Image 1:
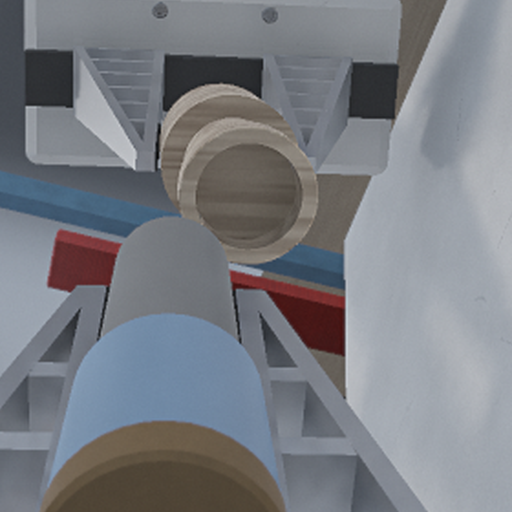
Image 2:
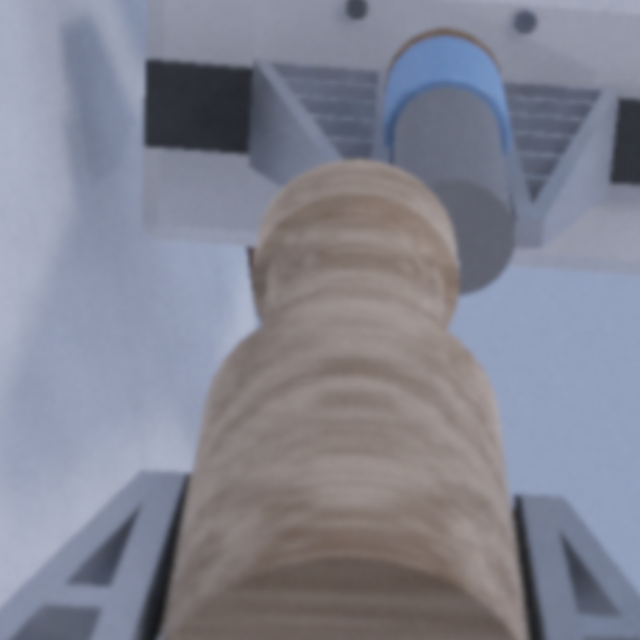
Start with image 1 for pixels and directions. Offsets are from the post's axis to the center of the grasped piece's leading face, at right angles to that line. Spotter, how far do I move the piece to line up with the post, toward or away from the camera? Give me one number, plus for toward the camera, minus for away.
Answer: -4 mm
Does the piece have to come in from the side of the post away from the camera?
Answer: No
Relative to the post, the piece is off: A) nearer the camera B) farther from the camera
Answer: A
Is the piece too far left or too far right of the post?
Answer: right
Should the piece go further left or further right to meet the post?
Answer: left
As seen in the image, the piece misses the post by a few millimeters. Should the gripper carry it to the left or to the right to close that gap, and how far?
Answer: To the left, 13 mm
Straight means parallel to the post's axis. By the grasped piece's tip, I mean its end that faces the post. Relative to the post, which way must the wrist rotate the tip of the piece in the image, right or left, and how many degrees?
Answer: Left, 2 degrees
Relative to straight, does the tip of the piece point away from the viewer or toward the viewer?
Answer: toward
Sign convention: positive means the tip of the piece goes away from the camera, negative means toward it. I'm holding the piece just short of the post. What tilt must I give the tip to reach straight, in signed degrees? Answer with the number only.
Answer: 4
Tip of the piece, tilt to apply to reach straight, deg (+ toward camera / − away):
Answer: -4°
